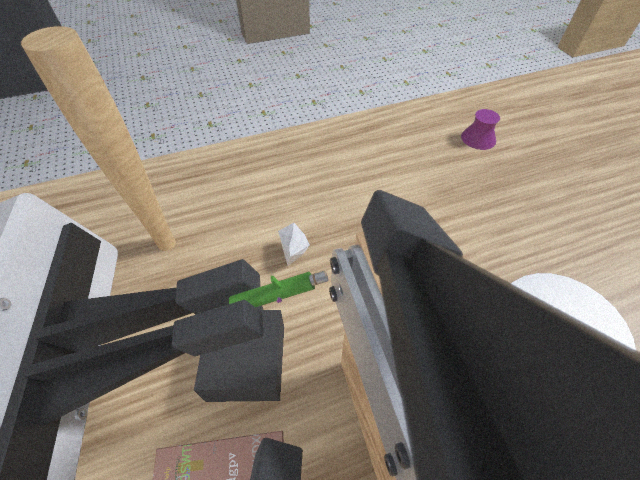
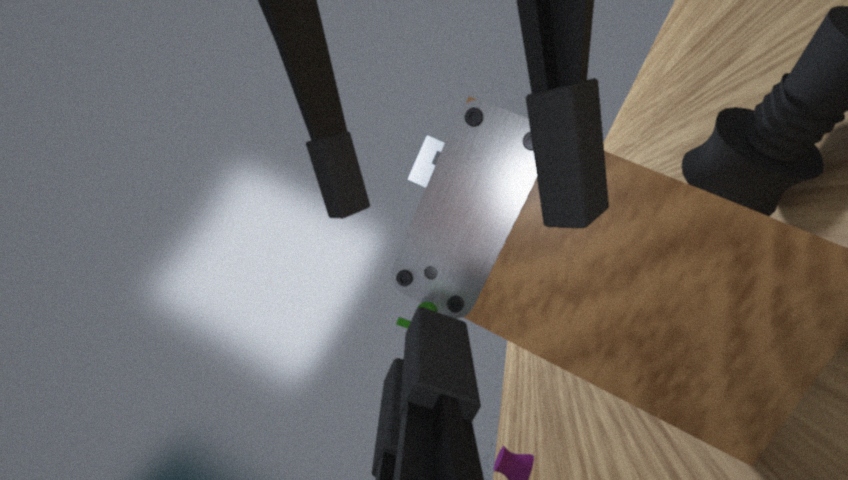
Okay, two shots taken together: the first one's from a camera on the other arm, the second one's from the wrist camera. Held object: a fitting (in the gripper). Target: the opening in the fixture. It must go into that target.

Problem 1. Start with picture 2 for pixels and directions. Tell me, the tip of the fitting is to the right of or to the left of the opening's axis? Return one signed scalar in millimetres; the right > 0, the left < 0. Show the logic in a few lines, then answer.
Leading end at (427, 301), opening at (430, 273)
Gap along the axis ≈ 2.5 mm
Pushed straight in, it lands at (428, 299)
Its miss has a component of 1.6 px to the left
Scale that way ≈ 2.94 px/mm
Offset = 1.6 / 2.94 = 0.5 mm
Final answer: -0.5

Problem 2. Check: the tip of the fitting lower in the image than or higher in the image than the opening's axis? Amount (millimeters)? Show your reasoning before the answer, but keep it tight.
Leading end at (427, 301), opening at (430, 273)
Gap along the axis ≈ 2.5 mm
Pushed straight in, it lands at (428, 299)
Its miss has a component of 26.7 px toward the bottom of the picture
Scale that way ≈ 2.96 px/mm
Offset = 26.7 / 2.96 = 9.0 mm
Final answer: 9.0 mm lower

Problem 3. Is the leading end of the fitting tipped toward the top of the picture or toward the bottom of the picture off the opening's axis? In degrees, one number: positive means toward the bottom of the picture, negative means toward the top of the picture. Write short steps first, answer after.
Leading end at (427, 301)
10 mm back along its center line: (427, 318)
If it were straight, that would be at (418, 310)
The difference has a component of 7.9 px toward the bottom of the picture
At about 3.21 px/mm, that's 7.9 / 3.21 = 2.5 mm
Its back end leans asin(2.5 / 10) = 14° that way, so its leading end points toward the top of the picture
Final answer: -14

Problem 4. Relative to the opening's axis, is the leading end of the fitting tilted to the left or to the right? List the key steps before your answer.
Leading end at (427, 301)
10 mm back along its center line: (427, 318)
If it were straight, that would be at (418, 310)
The difference has a component of 8.2 px to the right
At about 3.2 px/mm, that's 8.2 / 3.2 = 2.6 mm
Its back end leans asin(2.6 / 10) = 15° that way, so its leading end points to the left
Final answer: Left
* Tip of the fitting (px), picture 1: (326, 275)
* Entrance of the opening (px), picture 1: (341, 290)
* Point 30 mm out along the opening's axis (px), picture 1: (250, 313)
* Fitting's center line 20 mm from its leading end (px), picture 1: (274, 292)
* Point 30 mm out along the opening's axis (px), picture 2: (401, 296)
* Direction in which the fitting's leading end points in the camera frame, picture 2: [0.00, -0.37, 0.93]
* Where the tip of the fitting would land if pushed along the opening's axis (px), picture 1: (333, 274)
